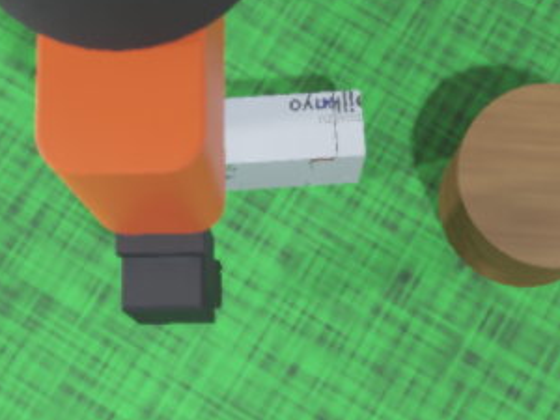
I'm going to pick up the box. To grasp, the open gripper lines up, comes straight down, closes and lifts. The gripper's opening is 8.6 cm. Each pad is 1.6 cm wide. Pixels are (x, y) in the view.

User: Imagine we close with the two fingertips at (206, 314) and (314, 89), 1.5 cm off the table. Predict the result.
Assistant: It's held firmly, and lifts cleanly.
